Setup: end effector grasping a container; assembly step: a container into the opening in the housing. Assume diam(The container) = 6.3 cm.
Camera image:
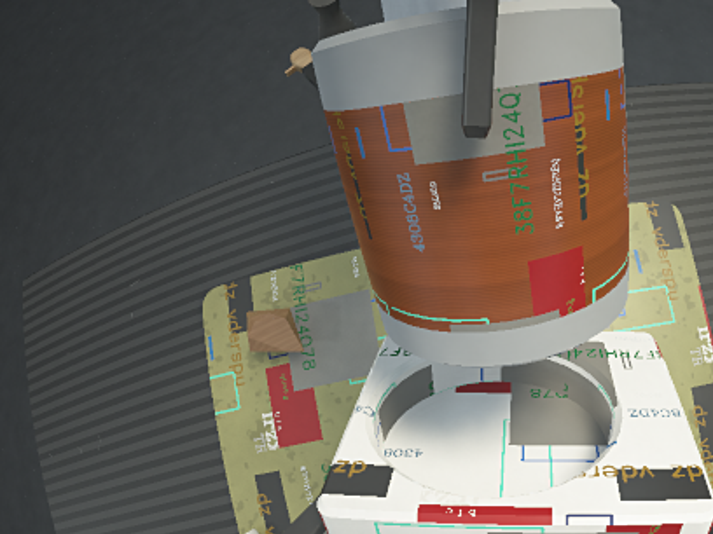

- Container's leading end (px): (504, 296)
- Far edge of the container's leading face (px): (501, 248)
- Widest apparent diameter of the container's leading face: 229 px
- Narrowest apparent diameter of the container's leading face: 117 px
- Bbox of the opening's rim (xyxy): [372, 341, 615, 491]
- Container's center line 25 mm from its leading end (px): (491, 205)
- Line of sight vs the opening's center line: 53 degrees
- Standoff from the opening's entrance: 33.3 mm
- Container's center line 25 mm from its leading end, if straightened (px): (503, 202)
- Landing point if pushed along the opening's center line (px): (505, 400)
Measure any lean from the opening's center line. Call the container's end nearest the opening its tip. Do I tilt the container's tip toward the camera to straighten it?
Yes.
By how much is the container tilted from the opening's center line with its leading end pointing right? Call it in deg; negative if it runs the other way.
7
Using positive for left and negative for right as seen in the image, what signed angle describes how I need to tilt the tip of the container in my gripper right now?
7°
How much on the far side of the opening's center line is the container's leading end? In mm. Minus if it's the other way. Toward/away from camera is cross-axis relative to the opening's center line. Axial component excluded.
1.0
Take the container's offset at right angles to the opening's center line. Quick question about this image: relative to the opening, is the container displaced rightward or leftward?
It's displaced rightward.
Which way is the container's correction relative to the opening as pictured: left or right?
Left
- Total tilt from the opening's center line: 8 degrees
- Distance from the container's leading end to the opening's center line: 3.7 mm
